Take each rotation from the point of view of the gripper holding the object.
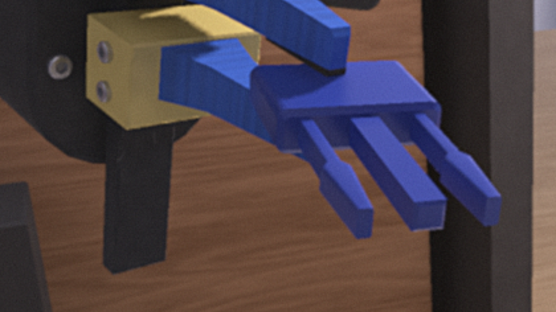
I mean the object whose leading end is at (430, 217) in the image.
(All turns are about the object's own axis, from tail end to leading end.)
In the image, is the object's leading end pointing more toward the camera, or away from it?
toward
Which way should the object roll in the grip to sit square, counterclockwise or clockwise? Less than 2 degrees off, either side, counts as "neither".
counterclockwise
